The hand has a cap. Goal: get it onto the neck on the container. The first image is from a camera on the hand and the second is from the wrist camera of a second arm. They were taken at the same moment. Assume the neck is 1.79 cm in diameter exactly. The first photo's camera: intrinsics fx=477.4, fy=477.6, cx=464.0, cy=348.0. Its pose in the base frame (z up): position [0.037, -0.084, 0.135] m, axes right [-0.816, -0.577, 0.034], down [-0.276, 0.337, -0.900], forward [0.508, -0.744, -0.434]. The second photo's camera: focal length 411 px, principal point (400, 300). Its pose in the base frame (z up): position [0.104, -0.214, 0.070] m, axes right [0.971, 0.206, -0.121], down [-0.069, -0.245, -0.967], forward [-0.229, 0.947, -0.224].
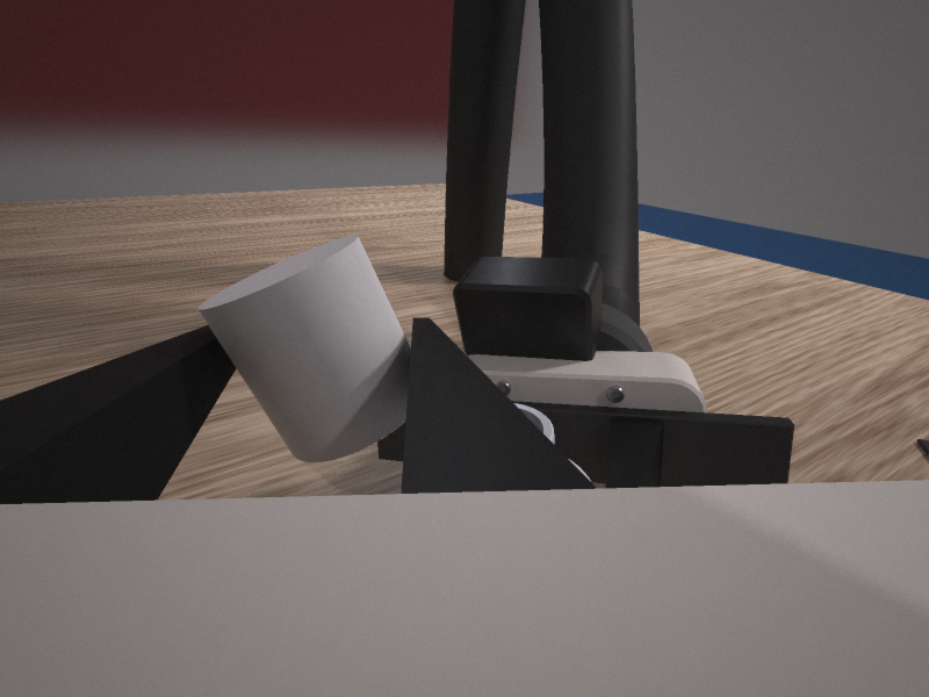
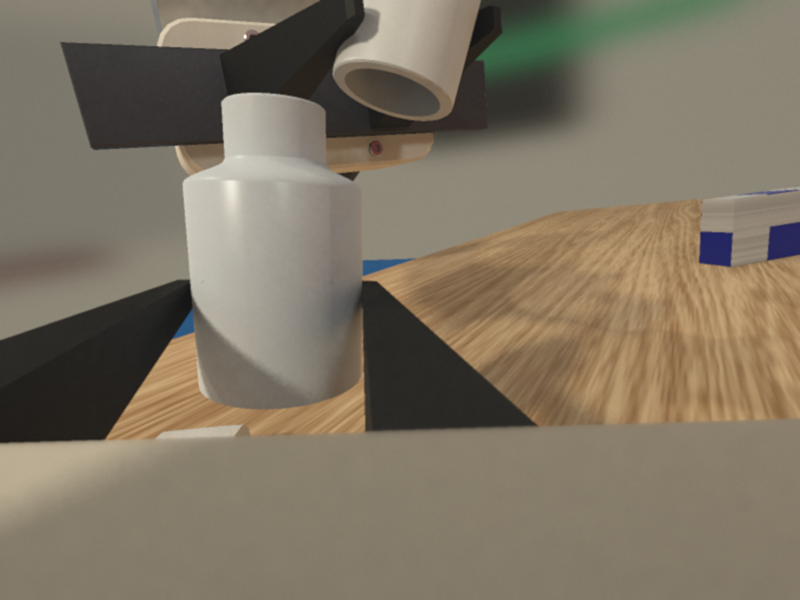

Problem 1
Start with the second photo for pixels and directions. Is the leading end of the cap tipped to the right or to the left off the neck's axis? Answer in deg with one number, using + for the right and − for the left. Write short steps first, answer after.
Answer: Leading end at (392, 94)
10 mm back along its center line: (405, 42)
If it were straight, that would be at (393, 38)
The difference has a component of 12.6 px to the right
At about 5.2 px/mm, that's 12.6 / 5.2 = 2.4 mm
Its rear end leans asin(2.4 / 10) = 14° that way, so its leading end points to the left
Final answer: -14
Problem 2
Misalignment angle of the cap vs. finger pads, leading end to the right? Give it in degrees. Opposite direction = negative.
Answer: -23
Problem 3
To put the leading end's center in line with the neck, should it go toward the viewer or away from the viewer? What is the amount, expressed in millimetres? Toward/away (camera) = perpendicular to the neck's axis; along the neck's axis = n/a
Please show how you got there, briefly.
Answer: The second photo: leading end at (392, 94), neck at (275, 106)
The first photo: leading end at (360, 413), neck at (497, 430)
Let g be the gap along the axis, d the offset away from the second photo's camera, and s the offset to the right in the second photo
s ≈ 21.8 mm
In the second photo it looks 4.0 mm out along the axis: 0.98 g - 0.22 d + 0.03 s = 4.0
In the first photo it looks 4.6 mm out along the axis: 0.83 g - 0.54 d + 0.14 s = 4.6
Solving: g = 4.2 mm, d = 3.6 mm
Final answer: toward, 3.6 mm
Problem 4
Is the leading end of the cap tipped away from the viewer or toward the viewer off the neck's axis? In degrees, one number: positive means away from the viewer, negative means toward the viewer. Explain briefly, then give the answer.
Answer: Leading end at (392, 94)
10 mm back along its center line: (405, 42)
If it were straight, that would be at (393, 38)
The difference has a component of 1.7 px away from the viewer
At about 2.27 px/mm, that's 1.7 / 2.27 = 0.7 mm
Its rear end leans asin(0.7 / 10) = 4° that way, so its leading end points toward the viewer
Final answer: -4
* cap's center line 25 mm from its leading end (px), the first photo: (282, 273)
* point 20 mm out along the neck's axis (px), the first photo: (486, 312)
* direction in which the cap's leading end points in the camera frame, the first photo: [0.36, 0.85, 0.39]
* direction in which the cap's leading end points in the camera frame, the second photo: [-0.25, 0.96, 0.09]
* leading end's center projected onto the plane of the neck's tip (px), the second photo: (392, 118)
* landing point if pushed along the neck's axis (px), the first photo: (365, 434)
